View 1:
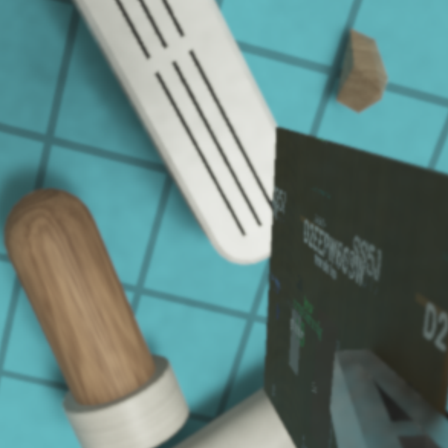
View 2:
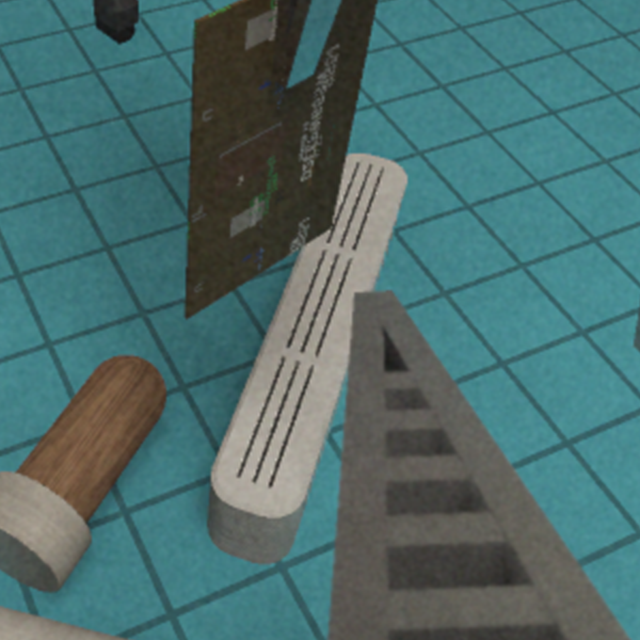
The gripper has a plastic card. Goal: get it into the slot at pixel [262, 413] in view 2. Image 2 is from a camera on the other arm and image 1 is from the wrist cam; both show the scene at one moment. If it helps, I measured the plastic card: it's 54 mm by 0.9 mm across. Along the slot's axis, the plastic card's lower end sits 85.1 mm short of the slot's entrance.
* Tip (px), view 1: [271, 265]
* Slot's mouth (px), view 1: [202, 157]
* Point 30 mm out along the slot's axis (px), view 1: [217, 169]
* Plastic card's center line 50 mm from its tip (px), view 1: [341, 340]
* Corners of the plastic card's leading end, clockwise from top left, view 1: [275, 134], [279, 133], [267, 382], [263, 383]
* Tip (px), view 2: [261, 271]
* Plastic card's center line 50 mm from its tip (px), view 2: [280, 121]
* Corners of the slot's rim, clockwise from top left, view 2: [282, 357], [285, 358], [241, 475], [237, 473]
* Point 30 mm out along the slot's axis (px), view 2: [270, 362]
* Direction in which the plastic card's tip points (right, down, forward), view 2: [-0.03, 0.63, 0.78]
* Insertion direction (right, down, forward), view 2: [-0.03, 0.62, 0.79]
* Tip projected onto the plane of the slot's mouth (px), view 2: [241, 438]
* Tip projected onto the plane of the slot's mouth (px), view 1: [210, 200]
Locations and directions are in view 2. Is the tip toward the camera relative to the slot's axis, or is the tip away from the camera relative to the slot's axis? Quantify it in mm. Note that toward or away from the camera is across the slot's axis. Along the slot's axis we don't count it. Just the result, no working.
Toward, 11 mm
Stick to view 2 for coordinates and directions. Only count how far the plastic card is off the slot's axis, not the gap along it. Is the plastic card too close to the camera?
Yes.
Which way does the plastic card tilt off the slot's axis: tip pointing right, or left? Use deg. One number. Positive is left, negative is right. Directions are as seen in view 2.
0.1
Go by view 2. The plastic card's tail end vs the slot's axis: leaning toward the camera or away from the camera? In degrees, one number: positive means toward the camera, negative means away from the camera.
-0.7
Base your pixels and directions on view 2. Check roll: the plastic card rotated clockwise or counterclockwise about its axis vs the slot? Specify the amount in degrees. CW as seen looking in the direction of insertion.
Clockwise, 29.5°
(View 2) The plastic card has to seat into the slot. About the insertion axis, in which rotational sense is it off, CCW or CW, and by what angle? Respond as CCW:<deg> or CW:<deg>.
CW:29.5
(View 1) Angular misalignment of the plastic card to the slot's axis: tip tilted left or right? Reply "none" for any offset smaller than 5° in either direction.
none
